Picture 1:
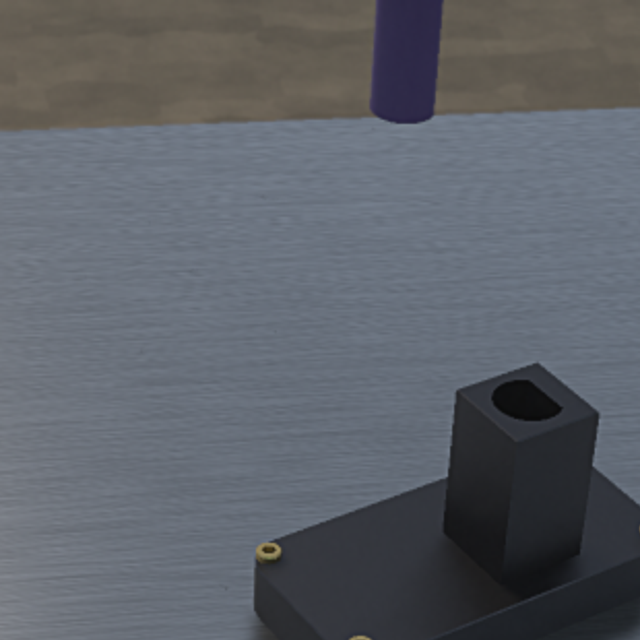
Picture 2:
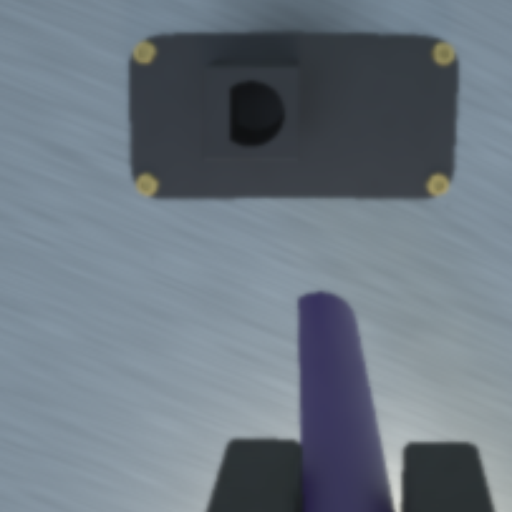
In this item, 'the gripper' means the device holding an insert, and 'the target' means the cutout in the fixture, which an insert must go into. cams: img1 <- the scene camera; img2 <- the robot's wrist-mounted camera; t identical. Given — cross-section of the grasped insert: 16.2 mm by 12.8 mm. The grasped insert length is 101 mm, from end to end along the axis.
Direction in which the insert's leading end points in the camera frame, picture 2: [-0.09, -0.41, 0.91]
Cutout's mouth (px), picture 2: [250, 114]
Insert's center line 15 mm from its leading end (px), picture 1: [406, 51]
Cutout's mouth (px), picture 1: [527, 400]
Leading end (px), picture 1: [402, 108]
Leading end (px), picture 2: [319, 327]
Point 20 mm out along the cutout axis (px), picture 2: [247, 122]
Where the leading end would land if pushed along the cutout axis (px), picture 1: [385, 344]
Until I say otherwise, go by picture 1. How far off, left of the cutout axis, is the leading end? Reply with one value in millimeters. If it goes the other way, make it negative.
37.7
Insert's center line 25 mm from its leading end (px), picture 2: [323, 369]
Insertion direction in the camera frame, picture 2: [-0.09, -0.41, 0.91]
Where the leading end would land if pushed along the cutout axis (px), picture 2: [313, 250]
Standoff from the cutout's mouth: 68.6 mm
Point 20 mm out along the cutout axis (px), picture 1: [535, 334]
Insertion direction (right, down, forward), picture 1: [-0.06, 0.80, 0.60]
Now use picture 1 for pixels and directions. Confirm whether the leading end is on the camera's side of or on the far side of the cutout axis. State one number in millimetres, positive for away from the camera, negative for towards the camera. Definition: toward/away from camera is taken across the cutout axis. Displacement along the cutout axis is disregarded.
19.5
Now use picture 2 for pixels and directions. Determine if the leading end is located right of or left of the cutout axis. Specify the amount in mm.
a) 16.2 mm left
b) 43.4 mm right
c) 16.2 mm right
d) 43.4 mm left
c
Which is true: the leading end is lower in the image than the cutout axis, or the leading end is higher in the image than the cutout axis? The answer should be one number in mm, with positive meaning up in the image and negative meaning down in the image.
-39.2
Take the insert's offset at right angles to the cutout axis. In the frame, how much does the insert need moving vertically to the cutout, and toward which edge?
39.2 mm, toward the top edge
